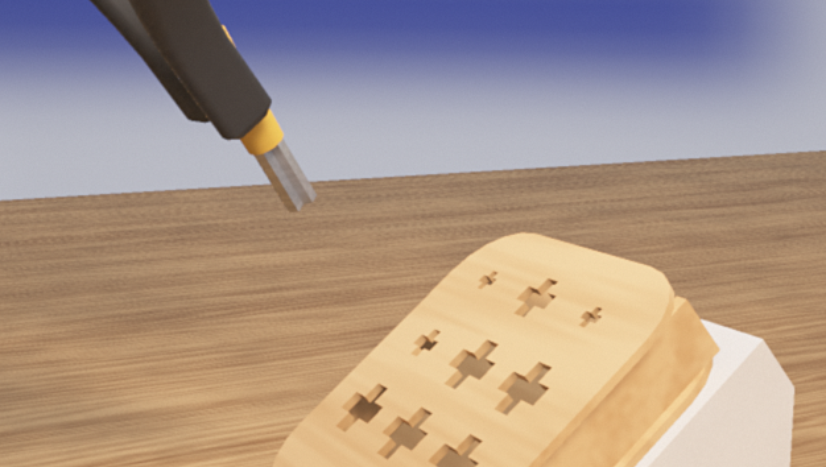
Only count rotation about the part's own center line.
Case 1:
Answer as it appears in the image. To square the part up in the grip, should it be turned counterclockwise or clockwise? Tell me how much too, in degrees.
clockwise, 31°

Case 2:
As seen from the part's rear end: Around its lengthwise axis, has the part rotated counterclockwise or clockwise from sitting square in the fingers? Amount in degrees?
counterclockwise, 31°

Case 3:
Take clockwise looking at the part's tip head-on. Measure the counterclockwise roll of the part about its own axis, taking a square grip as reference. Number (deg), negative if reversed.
-31

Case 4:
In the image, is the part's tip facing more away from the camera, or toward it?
away
